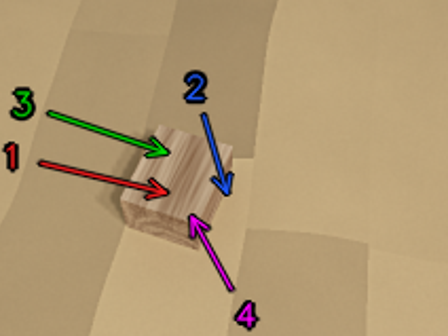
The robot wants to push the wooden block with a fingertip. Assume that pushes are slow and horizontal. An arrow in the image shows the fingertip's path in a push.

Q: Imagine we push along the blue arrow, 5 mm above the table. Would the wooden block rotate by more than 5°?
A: Yes
